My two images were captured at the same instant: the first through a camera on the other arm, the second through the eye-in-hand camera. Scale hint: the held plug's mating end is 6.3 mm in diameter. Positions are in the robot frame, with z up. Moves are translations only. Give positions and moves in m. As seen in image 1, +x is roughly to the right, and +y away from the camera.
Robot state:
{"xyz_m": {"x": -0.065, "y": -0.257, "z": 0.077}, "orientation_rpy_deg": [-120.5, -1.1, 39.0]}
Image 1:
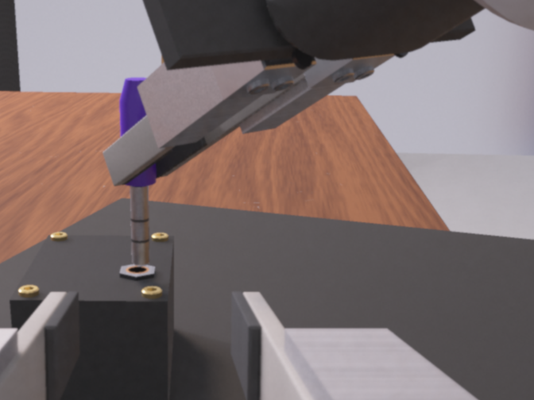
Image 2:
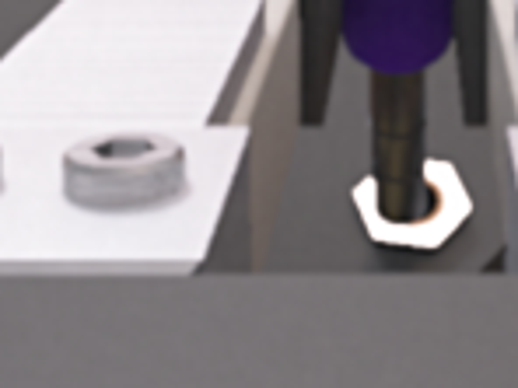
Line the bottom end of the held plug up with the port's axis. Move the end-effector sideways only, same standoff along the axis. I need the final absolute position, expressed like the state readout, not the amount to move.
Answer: {"x": -0.067, "y": -0.253, "z": 0.077}

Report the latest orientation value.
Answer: [-120.5, -1.1, 39.0]
